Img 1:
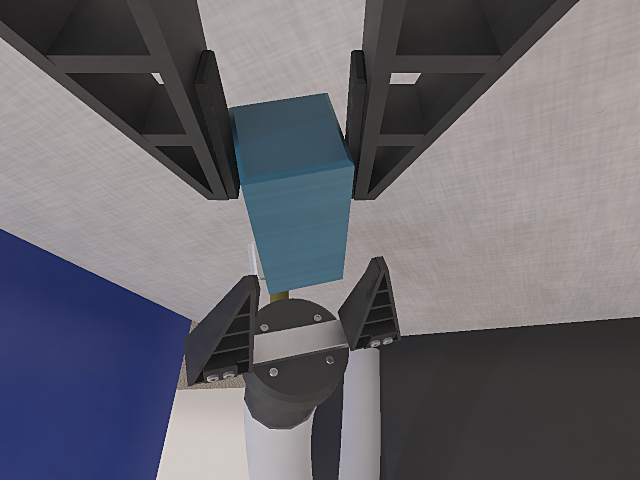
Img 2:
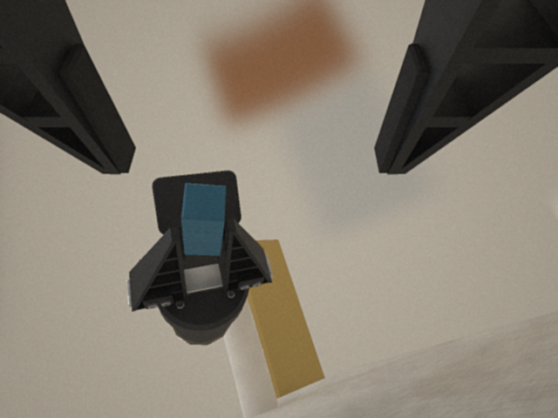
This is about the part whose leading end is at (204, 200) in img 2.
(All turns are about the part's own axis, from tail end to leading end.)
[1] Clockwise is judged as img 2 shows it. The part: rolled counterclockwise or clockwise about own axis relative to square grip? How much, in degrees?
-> 13° clockwise
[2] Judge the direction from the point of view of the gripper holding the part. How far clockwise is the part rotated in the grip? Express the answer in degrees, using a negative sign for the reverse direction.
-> -13
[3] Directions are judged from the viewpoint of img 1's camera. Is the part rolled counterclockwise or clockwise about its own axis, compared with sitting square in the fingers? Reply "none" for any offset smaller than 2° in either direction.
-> counterclockwise
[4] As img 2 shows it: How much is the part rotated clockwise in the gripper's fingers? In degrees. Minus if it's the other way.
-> +13
